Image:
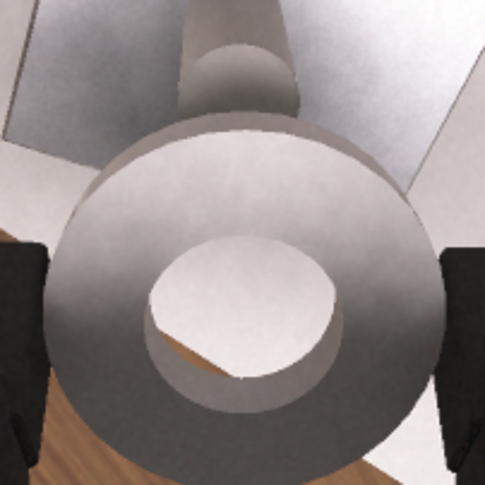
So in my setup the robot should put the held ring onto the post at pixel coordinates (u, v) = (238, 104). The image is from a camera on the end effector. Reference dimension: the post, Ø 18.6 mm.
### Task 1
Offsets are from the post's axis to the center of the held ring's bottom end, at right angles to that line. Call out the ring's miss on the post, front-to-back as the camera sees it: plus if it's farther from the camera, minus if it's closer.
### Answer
+22 mm
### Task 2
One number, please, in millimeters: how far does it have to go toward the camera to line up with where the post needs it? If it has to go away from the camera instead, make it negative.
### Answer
+22 mm
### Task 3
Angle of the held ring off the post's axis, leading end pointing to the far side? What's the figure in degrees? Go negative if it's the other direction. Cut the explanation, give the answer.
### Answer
9
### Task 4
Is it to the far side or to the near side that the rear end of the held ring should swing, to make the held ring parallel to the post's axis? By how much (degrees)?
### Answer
far side, 9°
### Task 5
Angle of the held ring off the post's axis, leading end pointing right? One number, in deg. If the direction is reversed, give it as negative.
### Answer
0
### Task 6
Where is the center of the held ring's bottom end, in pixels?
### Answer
(242, 296)
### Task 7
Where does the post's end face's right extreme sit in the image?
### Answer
(299, 100)
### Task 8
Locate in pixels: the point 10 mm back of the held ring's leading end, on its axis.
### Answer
(243, 327)
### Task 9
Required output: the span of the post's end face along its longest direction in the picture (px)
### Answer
122 px
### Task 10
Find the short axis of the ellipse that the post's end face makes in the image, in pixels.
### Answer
115 px
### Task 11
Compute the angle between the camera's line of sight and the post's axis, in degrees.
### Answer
22°
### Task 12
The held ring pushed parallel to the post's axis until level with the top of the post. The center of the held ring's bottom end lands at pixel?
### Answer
(239, 229)
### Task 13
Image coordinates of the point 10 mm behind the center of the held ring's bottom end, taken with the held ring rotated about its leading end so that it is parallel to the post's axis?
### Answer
(244, 336)
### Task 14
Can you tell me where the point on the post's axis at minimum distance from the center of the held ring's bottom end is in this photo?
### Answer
(242, 161)
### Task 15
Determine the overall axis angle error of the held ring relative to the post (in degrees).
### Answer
9°
